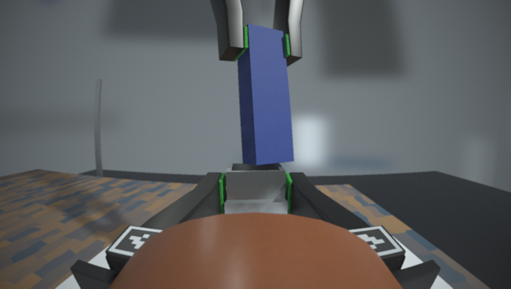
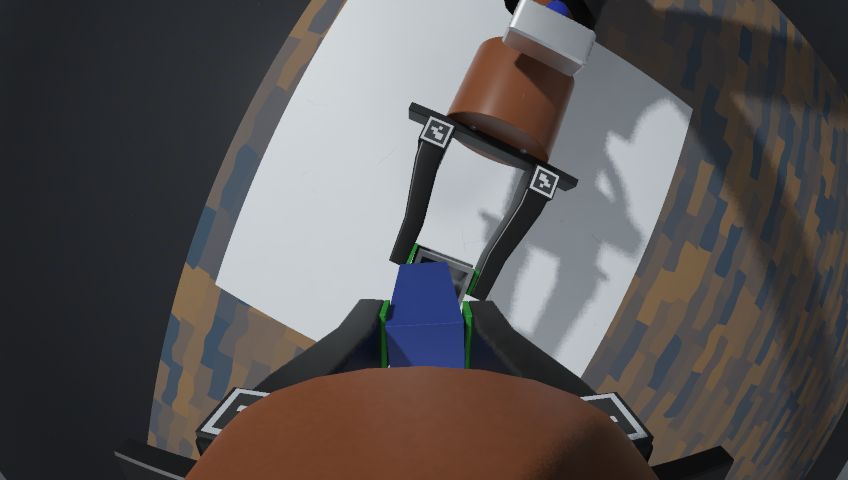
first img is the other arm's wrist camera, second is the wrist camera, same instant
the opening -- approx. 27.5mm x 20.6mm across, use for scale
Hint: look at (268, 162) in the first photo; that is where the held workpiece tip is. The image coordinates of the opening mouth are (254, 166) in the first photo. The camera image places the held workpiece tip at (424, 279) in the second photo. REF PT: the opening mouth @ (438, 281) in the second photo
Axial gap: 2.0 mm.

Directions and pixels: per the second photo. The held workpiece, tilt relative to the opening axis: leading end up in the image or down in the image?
Up
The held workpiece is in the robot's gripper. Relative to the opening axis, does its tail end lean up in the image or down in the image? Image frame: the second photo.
Down
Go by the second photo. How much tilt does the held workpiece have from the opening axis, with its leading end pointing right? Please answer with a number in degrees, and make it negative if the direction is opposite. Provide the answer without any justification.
0
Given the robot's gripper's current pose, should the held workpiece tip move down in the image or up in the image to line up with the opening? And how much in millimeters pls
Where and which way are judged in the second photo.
1.8 mm down
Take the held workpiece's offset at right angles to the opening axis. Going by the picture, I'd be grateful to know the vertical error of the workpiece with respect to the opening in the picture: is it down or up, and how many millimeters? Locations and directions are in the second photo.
Up, 1.8 mm
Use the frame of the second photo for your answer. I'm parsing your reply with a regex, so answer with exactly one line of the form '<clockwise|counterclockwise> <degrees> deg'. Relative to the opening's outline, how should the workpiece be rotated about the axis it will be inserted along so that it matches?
clockwise 24 deg
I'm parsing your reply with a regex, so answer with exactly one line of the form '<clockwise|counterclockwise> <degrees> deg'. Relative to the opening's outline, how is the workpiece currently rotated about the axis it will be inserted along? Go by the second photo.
counterclockwise 24 deg
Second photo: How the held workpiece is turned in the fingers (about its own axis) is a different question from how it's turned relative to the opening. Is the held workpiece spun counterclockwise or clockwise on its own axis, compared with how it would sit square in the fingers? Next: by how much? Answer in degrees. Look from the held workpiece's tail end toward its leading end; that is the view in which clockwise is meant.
4 degrees counterclockwise
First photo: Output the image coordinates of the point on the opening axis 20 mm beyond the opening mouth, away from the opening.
(254, 133)
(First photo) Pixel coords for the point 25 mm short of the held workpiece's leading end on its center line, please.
(265, 122)
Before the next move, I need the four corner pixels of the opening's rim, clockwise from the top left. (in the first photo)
(232, 163), (274, 162), (280, 169), (231, 170)
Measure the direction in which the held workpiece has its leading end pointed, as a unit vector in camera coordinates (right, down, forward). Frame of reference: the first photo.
[0.06, 1.00, -0.01]
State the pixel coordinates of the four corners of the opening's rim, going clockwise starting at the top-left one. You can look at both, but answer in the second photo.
(422, 256), (468, 273), (455, 306), (409, 290)
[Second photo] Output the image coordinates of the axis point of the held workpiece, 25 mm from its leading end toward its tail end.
(424, 293)
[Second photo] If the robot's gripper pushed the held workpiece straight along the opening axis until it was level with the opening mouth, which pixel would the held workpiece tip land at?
(424, 278)
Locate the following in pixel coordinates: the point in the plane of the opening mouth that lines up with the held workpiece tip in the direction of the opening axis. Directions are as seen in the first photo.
(268, 165)
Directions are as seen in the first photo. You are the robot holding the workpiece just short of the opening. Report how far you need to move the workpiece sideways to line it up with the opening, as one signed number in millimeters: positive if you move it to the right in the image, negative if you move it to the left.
-8.1 mm
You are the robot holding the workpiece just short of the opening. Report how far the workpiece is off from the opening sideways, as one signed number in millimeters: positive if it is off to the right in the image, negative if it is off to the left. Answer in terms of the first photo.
+8.1 mm
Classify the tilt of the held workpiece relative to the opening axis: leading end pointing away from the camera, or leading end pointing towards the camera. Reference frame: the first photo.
Towards
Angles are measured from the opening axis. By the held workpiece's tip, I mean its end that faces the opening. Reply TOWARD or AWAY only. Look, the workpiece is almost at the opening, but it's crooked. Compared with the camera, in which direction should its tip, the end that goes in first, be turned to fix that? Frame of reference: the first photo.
AWAY
